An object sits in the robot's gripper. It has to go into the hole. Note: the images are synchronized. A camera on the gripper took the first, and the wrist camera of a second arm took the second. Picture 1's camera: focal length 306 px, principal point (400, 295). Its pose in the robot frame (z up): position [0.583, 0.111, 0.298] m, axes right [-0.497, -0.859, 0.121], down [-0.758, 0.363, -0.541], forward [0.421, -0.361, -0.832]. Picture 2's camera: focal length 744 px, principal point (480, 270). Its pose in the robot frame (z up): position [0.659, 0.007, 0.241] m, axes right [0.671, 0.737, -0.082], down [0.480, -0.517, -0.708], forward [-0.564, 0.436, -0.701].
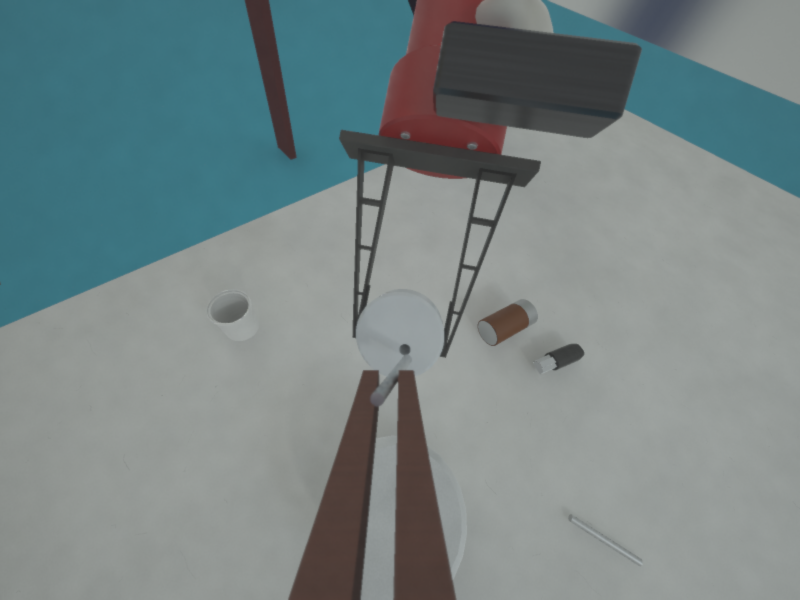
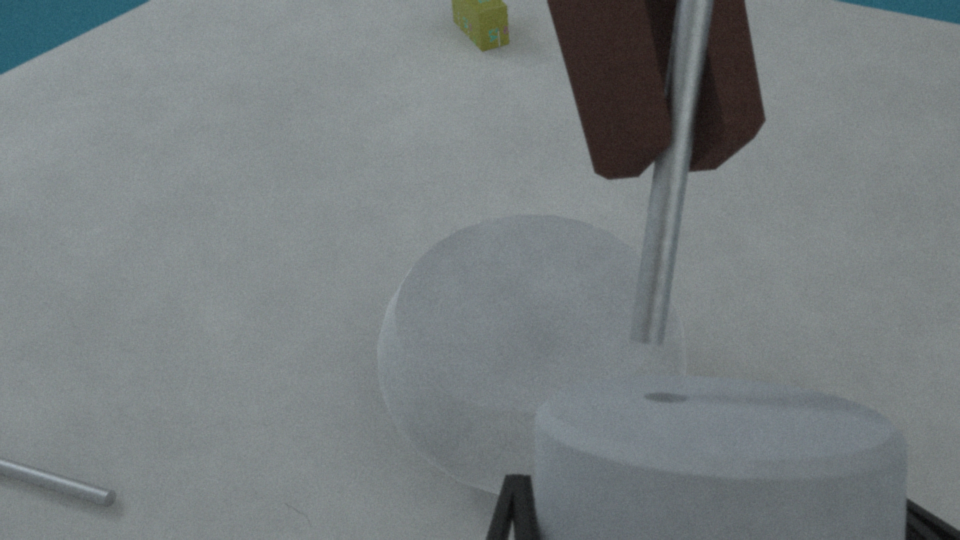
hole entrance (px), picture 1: (404, 349)
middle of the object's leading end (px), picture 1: (407, 359)
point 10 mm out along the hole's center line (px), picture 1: (402, 355)
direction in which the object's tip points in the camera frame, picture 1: [0.23, -0.07, 0.97]
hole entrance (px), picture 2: (665, 397)
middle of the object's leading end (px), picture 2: (646, 341)
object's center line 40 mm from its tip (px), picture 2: (687, 56)
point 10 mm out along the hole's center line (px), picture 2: (666, 326)
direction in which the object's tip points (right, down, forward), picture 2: [-0.13, 0.99, 0.07]
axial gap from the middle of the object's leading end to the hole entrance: 8 mm
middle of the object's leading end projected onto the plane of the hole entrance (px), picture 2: (645, 394)
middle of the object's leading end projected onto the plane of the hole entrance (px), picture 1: (408, 354)
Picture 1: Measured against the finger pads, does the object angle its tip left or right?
right
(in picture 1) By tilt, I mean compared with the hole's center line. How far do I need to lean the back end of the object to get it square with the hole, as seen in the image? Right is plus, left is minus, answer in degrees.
7°
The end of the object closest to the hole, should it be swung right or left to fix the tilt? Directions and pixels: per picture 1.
It should be swung left.
